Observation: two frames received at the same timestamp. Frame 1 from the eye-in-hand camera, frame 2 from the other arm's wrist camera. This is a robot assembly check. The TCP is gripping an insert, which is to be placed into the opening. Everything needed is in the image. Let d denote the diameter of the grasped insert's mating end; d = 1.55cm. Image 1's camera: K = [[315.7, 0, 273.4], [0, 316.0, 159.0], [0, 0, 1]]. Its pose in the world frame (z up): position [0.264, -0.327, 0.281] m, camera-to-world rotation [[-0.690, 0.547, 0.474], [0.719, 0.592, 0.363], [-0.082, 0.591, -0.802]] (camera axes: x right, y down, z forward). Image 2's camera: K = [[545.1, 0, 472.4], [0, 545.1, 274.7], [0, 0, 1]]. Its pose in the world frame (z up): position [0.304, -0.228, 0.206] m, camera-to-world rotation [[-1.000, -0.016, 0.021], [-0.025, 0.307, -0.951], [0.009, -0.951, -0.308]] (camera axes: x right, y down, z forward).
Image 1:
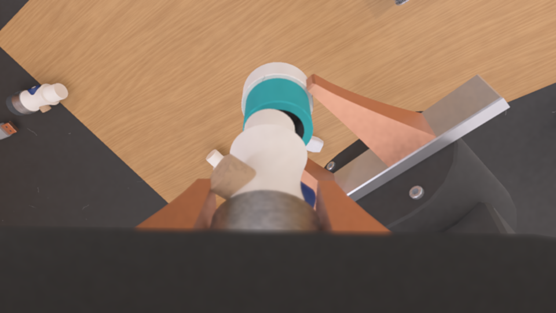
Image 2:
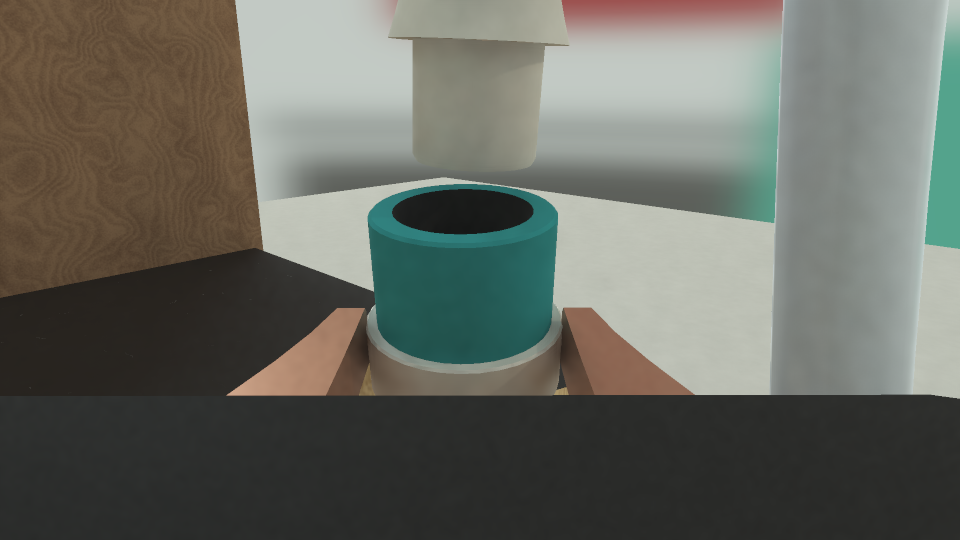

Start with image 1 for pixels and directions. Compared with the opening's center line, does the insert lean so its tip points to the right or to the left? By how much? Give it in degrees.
1° right
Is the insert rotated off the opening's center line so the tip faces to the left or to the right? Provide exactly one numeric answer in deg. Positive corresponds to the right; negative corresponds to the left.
1
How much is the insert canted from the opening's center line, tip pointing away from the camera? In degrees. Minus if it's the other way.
4
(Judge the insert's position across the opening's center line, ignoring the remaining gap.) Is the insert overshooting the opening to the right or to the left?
left
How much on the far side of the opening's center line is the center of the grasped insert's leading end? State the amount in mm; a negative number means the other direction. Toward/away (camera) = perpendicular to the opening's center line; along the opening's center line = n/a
-4
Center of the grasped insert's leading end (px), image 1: (269, 130)
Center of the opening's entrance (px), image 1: (278, 131)
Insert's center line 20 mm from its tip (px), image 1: (268, 172)
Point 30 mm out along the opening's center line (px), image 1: (279, 202)
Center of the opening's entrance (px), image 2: (463, 209)
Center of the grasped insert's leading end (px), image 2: (473, 160)
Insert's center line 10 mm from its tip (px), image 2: (477, 76)
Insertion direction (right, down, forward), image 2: [0.01, 0.90, 0.43]
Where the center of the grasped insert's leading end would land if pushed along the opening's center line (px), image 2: (474, 197)
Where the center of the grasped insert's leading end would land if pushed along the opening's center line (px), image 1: (269, 121)
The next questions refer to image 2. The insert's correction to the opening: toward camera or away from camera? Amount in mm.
Toward camera, 5 mm.
